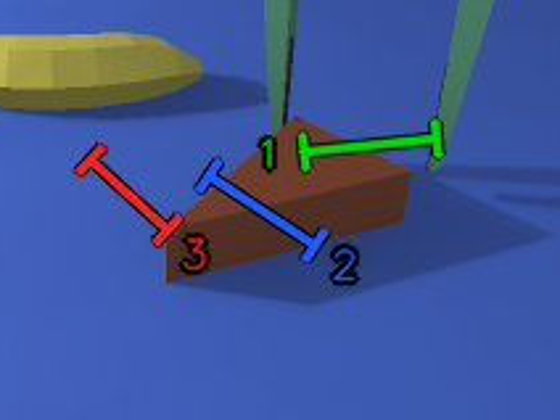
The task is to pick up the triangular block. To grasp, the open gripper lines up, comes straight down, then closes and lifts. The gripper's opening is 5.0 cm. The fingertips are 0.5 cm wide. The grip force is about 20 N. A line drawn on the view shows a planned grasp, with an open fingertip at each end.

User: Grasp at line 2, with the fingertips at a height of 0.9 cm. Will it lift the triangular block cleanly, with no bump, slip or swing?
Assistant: Yes.
